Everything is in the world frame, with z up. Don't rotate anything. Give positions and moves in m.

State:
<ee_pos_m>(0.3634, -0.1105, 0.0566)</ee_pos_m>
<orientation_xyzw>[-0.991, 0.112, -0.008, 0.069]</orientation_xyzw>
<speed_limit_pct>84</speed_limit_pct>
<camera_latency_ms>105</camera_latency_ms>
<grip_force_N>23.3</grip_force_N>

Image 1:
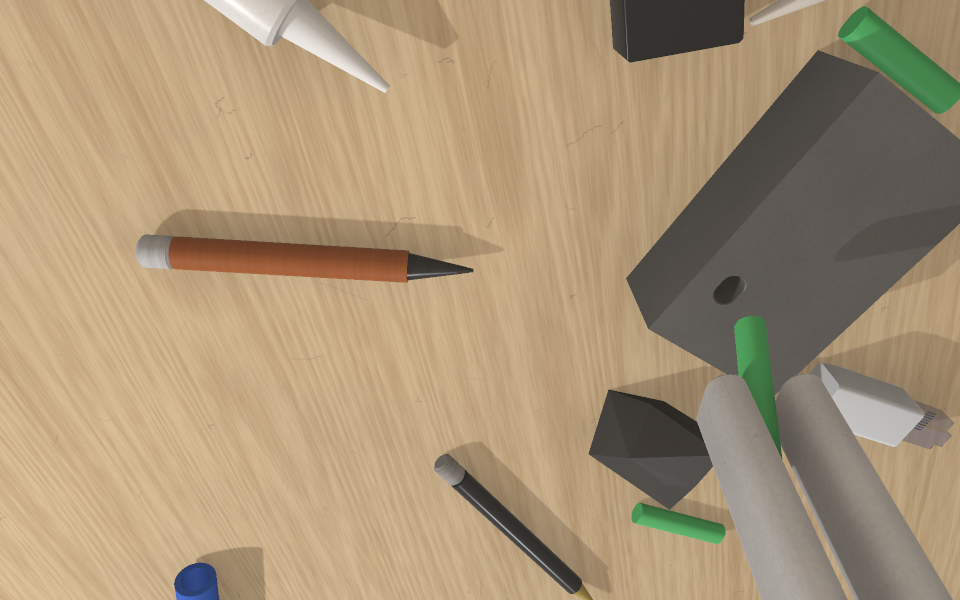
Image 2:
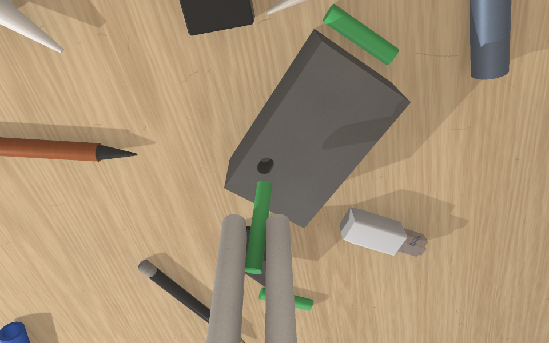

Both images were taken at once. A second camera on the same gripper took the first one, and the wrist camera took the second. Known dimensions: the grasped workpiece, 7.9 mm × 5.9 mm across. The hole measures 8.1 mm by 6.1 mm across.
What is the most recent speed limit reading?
84%

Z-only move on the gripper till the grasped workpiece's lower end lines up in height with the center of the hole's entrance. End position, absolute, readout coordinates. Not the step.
(0.3634, -0.1105, 0.0425)
